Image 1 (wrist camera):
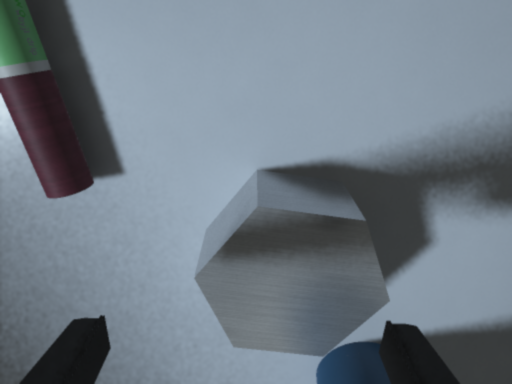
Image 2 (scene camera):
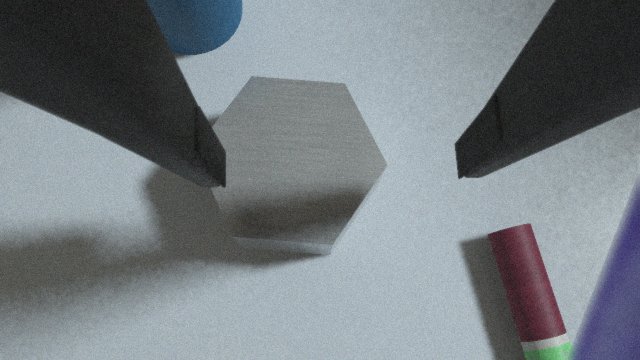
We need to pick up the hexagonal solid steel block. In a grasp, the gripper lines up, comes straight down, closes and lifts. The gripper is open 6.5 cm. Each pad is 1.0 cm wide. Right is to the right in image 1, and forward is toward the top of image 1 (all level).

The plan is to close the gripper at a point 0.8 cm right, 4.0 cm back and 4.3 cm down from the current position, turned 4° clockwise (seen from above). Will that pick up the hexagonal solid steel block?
No.
